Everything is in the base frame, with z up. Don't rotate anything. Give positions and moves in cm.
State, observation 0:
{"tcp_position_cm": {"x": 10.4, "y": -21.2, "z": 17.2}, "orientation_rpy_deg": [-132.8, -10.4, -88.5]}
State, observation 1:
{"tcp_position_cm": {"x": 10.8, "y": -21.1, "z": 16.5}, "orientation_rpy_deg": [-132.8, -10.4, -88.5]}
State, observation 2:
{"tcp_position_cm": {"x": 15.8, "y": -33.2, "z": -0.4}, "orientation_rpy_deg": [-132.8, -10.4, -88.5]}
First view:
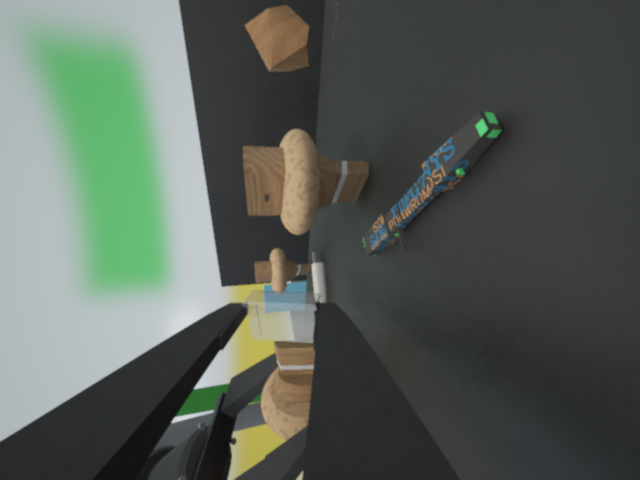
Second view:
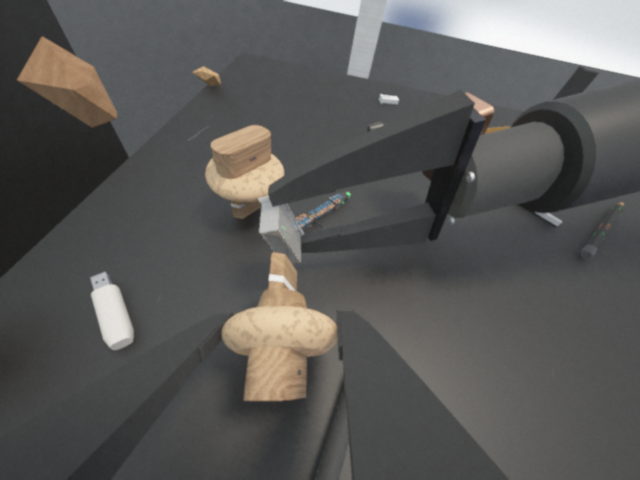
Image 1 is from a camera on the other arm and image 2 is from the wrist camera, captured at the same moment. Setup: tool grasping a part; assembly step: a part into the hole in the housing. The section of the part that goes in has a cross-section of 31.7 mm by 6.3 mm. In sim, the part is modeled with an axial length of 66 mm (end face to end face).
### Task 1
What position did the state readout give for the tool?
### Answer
{"x": 15.8, "y": -33.2, "z": -0.4}
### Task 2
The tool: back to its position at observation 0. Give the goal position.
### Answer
{"x": 10.4, "y": -21.2, "z": 17.2}
